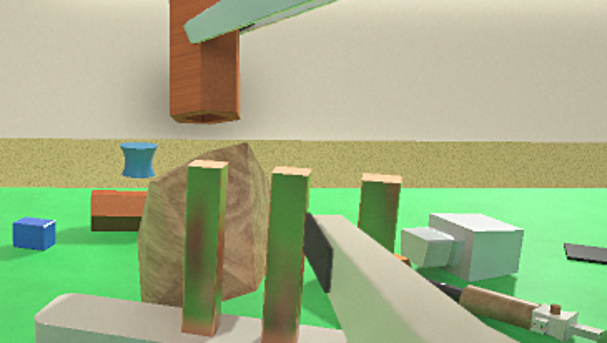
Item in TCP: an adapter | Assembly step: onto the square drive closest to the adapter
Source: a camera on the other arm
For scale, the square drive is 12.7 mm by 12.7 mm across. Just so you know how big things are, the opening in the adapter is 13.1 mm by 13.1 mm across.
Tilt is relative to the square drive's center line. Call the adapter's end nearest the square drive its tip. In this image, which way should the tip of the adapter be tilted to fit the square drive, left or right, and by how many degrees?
Left, 3 degrees
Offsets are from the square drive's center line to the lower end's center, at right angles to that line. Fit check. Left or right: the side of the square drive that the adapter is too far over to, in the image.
Left
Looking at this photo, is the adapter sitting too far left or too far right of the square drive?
It's sitting too far left.
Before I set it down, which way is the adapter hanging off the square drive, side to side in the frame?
Left
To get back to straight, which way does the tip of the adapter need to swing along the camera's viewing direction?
Away from the camera
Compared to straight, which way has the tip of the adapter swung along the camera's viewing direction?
Toward the camera
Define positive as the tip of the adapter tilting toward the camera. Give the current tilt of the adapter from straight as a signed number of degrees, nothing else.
18
